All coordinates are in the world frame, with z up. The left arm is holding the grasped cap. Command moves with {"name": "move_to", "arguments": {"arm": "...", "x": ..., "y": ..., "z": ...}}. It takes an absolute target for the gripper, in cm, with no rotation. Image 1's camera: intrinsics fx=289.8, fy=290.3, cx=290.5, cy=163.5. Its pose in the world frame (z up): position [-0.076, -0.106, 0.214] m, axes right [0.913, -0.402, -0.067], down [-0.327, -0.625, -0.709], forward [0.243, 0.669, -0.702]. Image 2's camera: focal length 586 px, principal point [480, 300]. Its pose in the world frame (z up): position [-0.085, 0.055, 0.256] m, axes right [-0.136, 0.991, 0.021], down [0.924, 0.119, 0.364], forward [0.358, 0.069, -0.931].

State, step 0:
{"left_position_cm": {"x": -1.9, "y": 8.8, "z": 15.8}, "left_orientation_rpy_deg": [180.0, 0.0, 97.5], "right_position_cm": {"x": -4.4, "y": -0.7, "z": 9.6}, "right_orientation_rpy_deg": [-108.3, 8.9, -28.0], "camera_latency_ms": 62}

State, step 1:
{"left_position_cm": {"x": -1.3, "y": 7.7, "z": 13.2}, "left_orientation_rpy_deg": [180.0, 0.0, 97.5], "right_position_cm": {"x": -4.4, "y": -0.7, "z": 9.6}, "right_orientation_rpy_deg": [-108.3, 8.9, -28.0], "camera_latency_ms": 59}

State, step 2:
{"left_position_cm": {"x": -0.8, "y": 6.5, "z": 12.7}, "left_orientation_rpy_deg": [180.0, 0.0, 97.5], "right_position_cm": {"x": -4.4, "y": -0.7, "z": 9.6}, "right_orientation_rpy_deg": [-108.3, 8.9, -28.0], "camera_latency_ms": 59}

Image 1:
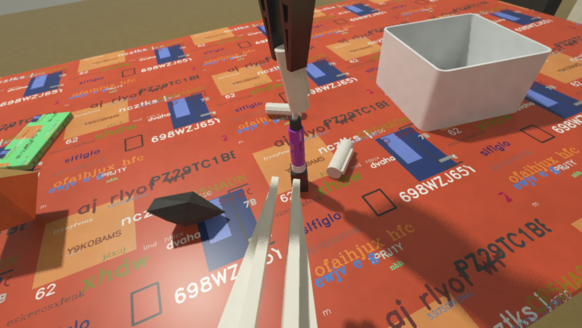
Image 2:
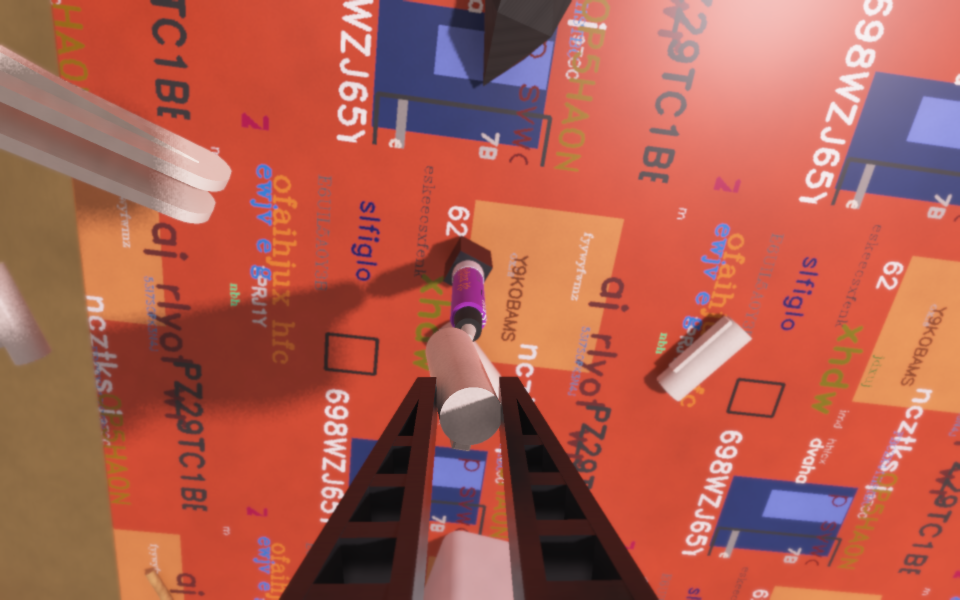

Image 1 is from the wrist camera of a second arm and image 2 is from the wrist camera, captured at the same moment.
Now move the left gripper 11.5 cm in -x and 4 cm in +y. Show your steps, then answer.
Now at {"x": -0.8, "y": 6.5, "z": 12.7}
Move by {"x": -11.5, "y": 4.0, "z": 0.0}
x: -0.8 - 11.5 = -12.3
y: 6.5 + 4.0 = 10.5
z: 12.7 + 0.0 = 12.7
So: {"name": "move_to", "arguments": {"arm": "left", "x": -12.3, "y": 10.5, "z": 12.7}}
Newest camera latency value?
59 ms
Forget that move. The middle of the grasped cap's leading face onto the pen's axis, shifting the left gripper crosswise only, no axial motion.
{"name": "move_to", "arguments": {"arm": "left", "x": -1.0, "y": 7.1, "z": 12.7}}
